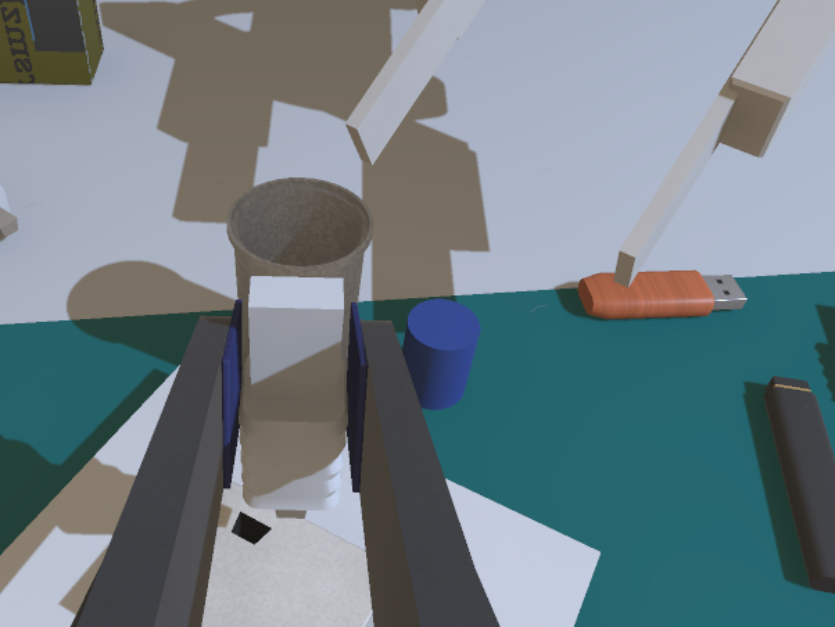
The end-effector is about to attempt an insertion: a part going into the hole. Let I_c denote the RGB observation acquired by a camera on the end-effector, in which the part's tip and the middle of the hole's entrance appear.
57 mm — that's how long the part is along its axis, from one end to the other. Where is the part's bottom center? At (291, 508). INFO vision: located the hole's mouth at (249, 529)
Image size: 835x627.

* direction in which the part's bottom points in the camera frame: [-0.03, 0.68, 0.73]
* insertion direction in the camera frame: [-0.03, 0.68, 0.73]

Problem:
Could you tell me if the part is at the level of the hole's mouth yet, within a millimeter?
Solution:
no
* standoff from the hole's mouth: 16 mm
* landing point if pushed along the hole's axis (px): (289, 550)

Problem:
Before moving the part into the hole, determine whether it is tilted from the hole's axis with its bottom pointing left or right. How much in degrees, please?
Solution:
0.0°

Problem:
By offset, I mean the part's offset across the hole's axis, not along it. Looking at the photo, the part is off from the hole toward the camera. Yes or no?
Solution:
Yes

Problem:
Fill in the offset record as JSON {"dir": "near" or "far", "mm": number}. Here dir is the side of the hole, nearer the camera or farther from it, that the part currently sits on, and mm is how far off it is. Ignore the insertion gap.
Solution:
{"dir": "near", "mm": 5}

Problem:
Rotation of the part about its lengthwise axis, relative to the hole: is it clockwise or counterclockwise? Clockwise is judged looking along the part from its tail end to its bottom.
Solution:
counterclockwise

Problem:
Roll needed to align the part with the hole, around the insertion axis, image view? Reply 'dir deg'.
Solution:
cw 29.7
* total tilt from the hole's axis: 0.0°
